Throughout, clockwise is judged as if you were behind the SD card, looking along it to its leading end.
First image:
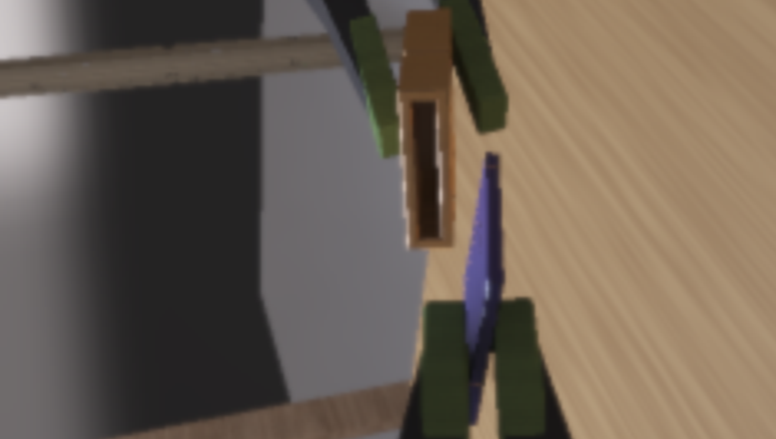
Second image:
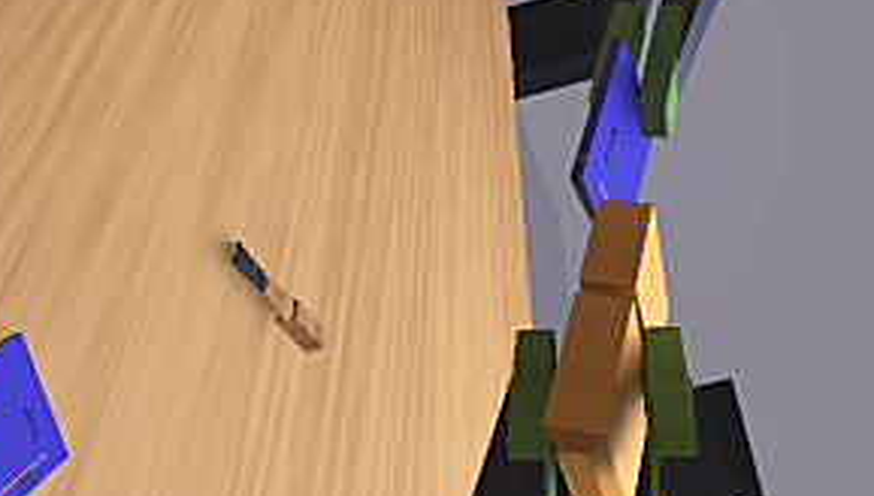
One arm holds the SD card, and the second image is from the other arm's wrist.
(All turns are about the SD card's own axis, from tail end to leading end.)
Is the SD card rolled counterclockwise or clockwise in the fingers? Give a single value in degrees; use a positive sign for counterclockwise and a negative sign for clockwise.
-10
